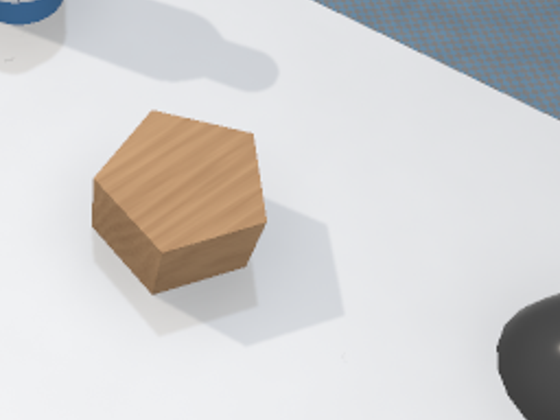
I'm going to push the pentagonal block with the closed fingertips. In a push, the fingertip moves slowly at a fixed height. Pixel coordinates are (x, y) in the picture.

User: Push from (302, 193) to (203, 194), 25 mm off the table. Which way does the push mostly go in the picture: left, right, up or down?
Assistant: left

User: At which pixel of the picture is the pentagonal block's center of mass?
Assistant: (178, 202)

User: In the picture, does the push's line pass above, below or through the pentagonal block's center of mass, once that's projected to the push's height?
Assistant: Through it

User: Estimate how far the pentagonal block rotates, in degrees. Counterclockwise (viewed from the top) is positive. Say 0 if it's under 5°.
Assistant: 0
